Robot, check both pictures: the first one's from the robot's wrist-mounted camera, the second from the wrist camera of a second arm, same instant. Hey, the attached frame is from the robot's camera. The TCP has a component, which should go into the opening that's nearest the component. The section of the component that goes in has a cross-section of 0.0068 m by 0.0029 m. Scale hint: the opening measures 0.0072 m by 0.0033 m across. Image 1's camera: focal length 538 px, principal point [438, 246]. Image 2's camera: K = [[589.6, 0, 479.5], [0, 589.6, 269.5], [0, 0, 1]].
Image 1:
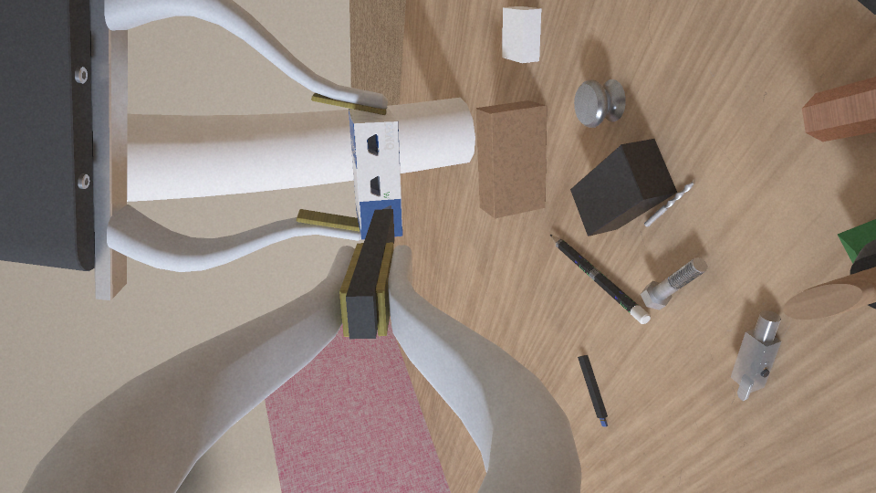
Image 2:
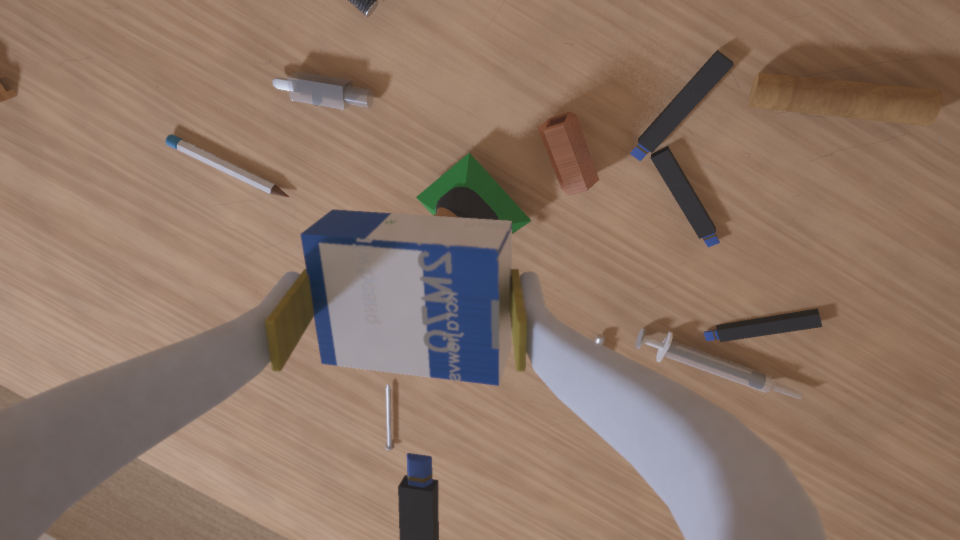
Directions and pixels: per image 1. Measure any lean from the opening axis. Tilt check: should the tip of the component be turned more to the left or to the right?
left
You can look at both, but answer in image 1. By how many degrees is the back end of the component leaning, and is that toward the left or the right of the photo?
10.5°, toward the left.
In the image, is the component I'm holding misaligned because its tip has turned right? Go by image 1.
Yes
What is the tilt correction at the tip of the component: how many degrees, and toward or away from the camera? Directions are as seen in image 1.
3.9° toward the camera
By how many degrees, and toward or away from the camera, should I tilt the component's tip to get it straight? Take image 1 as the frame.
3.9 degrees, toward the camera.
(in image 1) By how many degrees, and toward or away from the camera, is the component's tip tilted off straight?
3.9 degrees, away from the camera.
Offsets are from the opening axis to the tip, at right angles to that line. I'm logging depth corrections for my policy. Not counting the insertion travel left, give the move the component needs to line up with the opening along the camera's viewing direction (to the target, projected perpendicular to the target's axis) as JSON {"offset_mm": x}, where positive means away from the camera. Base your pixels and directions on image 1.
{"offset_mm": -1}
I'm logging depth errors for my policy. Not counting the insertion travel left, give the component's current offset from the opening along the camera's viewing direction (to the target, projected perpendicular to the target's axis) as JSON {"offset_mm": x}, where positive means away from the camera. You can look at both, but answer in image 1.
{"offset_mm": 1}
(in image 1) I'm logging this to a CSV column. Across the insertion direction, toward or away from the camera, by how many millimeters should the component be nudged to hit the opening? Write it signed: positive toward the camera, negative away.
1
